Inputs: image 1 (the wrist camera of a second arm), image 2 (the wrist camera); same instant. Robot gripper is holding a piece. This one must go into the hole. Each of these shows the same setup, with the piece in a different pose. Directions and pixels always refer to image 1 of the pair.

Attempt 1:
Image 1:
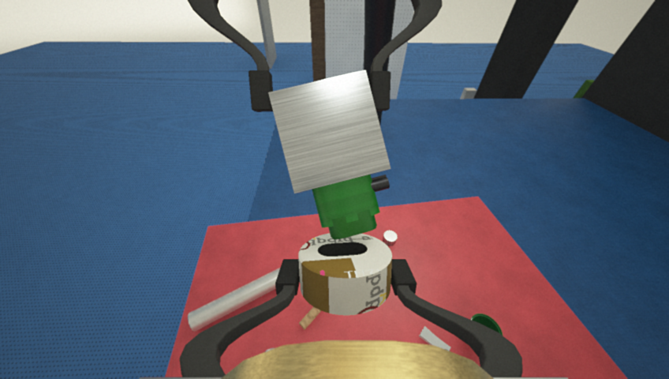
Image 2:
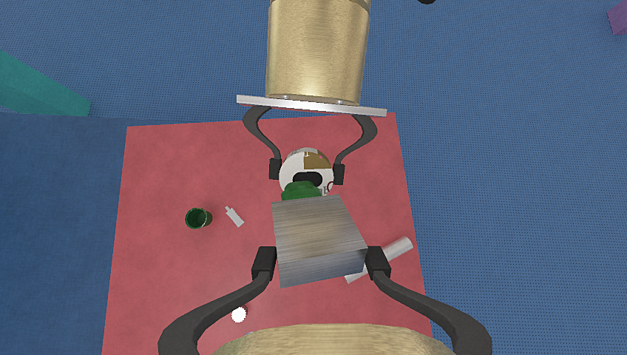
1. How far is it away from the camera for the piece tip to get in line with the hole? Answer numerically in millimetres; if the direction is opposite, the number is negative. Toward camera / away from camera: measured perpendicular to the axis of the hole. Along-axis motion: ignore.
-5.0
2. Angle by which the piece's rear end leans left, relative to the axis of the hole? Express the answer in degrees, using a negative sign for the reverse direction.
14
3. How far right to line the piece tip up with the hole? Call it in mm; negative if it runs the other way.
-5.2
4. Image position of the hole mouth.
(342, 248)
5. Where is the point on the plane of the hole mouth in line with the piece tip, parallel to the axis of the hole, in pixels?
(354, 243)

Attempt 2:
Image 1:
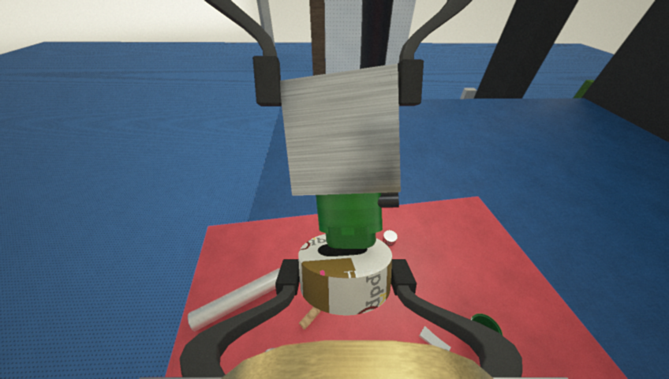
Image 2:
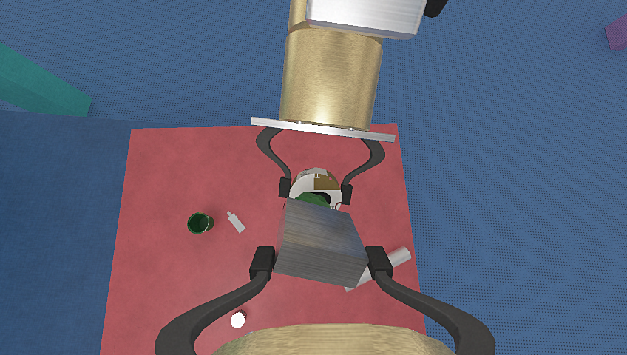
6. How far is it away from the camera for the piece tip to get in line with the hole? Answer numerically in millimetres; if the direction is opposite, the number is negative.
0.4
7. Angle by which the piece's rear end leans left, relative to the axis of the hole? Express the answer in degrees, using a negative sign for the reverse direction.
4
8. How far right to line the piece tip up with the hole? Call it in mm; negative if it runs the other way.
-3.7
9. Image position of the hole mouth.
(342, 248)
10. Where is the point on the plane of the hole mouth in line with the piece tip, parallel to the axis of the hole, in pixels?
(351, 249)
